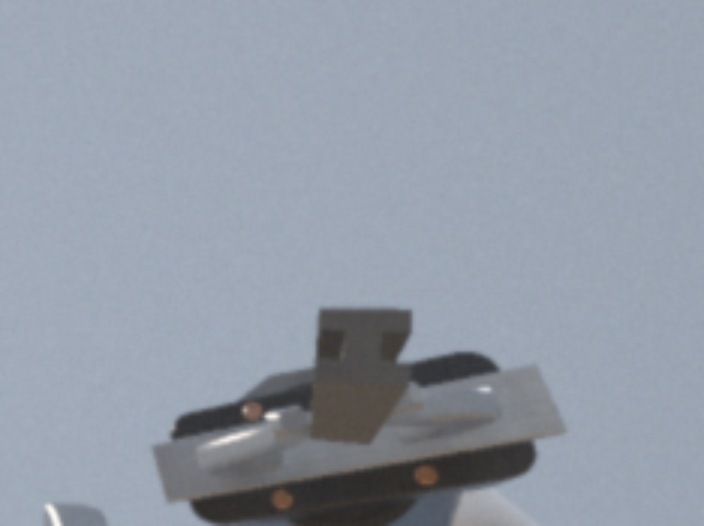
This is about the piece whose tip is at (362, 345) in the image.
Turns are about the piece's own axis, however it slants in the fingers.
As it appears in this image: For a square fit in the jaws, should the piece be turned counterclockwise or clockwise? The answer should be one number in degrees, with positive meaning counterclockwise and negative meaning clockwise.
19.7

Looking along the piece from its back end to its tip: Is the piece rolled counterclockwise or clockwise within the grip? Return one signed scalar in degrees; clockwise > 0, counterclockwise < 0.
-19.7
